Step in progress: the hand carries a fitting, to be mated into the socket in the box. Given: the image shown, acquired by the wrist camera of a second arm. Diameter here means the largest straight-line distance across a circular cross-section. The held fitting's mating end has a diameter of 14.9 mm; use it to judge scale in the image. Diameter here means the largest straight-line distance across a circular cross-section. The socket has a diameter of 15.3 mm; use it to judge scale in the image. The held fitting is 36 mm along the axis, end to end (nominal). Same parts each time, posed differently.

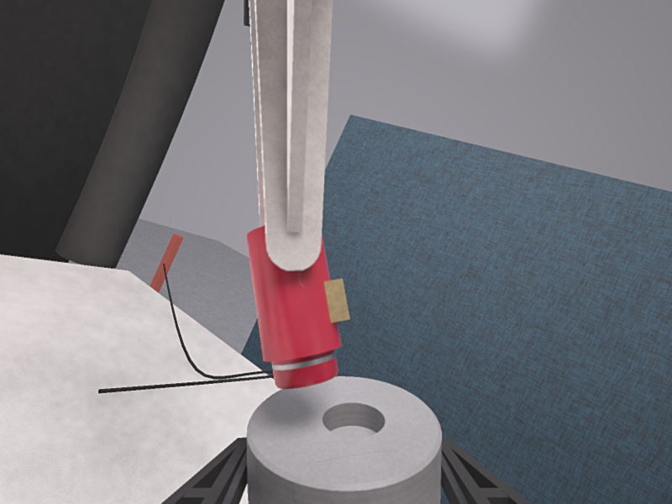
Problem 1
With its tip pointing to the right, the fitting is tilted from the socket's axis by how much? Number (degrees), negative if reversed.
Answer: 10.0

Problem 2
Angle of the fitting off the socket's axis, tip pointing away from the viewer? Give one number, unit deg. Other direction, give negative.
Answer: -12.9
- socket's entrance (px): (353, 418)
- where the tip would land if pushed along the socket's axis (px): (307, 425)
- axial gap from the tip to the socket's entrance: 11.0 mm

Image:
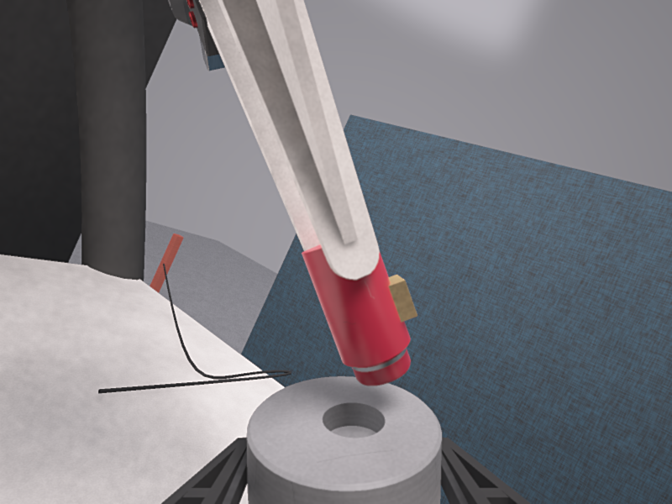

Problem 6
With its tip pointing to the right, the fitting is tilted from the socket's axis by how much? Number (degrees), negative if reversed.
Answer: 19.9

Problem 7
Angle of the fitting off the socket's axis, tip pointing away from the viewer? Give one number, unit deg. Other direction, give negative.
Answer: 3.8
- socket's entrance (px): (353, 418)
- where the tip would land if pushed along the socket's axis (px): (383, 406)
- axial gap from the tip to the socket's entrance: 9.7 mm

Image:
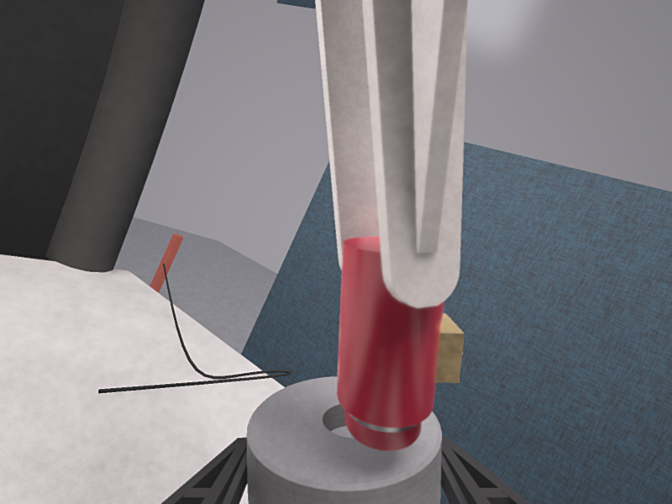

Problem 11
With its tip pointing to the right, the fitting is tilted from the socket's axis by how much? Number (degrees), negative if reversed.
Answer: -2.7

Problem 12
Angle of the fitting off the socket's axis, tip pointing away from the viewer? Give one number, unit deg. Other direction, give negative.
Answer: 6.9
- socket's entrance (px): (353, 418)
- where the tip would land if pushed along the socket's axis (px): (381, 461)
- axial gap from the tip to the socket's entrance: 7.8 mm

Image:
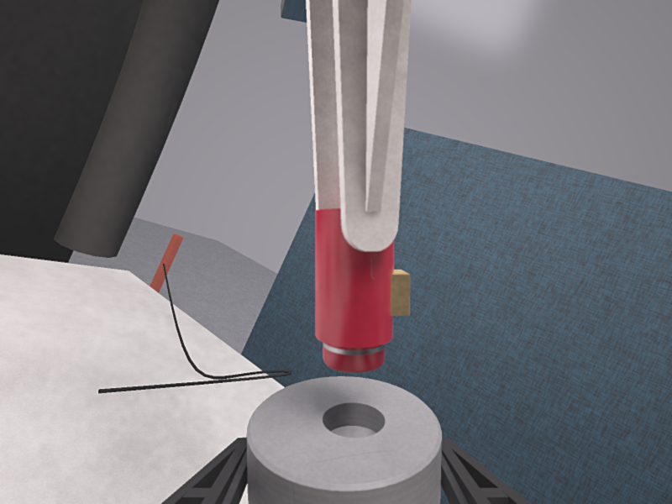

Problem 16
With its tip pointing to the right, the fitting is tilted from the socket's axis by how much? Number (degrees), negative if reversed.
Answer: 0.0

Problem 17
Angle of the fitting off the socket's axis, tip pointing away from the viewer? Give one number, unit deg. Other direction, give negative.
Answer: 0.0
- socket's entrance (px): (353, 418)
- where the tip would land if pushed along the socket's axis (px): (353, 418)
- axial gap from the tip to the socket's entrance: 14.5 mm

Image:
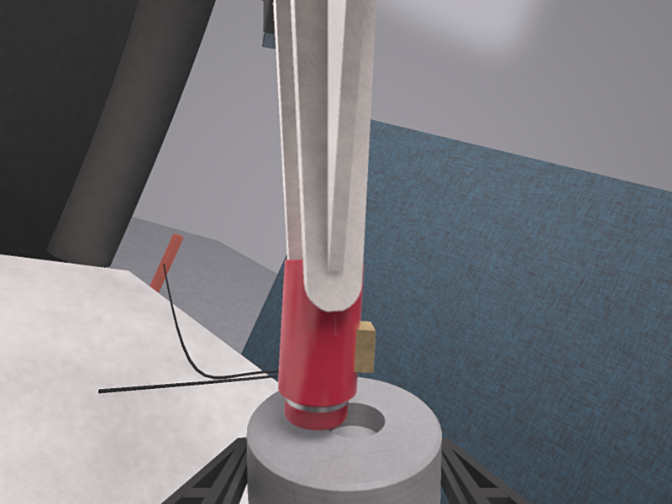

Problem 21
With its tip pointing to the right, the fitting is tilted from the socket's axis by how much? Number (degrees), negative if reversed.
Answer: -3.1

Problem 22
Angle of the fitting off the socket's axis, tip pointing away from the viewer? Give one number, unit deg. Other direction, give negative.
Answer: -3.2
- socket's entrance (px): (353, 418)
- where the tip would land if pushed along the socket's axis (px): (316, 425)
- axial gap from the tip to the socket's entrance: 2.6 mm

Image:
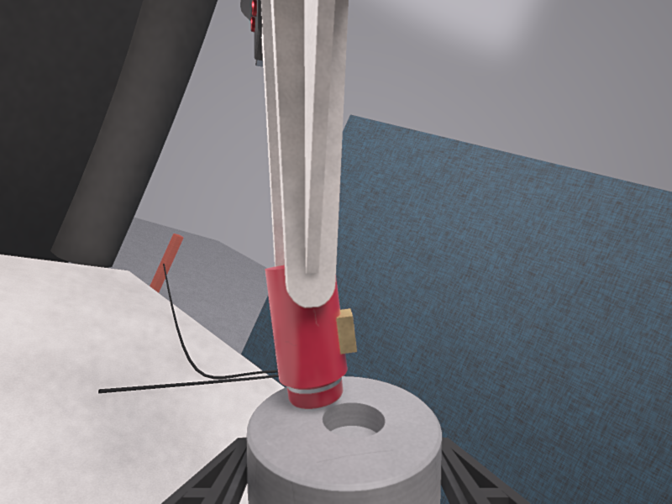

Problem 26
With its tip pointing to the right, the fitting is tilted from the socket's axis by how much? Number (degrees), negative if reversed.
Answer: 7.0

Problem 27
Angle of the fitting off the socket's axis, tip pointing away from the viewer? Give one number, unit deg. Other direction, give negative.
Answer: -1.6
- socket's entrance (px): (353, 418)
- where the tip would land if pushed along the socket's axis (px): (316, 399)
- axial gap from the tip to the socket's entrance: 1.0 mm

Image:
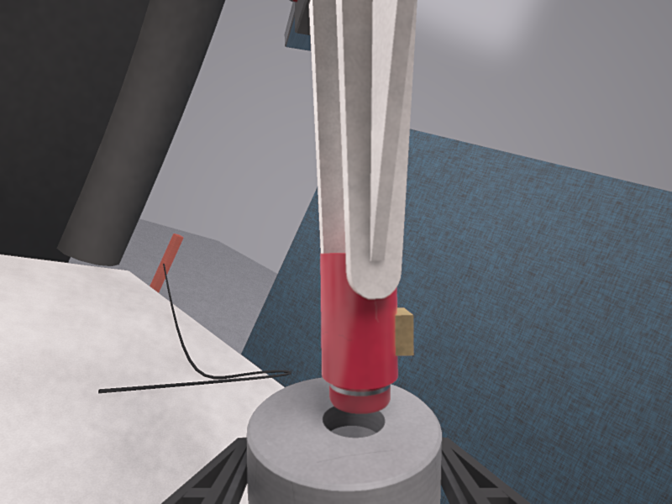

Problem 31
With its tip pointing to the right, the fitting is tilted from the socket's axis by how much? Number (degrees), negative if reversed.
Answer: 1.0

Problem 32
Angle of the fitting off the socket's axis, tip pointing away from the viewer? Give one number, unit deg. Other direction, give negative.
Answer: -3.0
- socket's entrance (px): (353, 418)
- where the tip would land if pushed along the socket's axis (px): (359, 417)
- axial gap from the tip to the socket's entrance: 4.5 mm

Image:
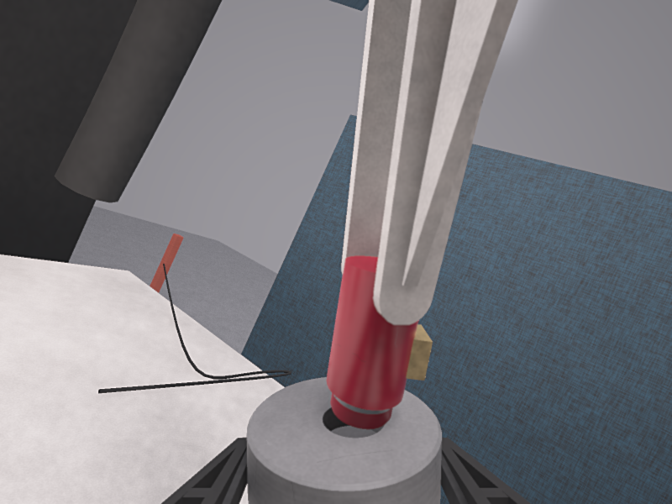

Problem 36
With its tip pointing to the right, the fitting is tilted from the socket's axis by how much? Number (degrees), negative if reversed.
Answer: -8.7

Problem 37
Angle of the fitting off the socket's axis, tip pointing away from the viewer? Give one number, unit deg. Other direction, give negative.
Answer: 6.3
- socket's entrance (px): (353, 418)
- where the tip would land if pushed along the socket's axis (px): (360, 419)
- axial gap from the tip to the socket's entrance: 2.7 mm
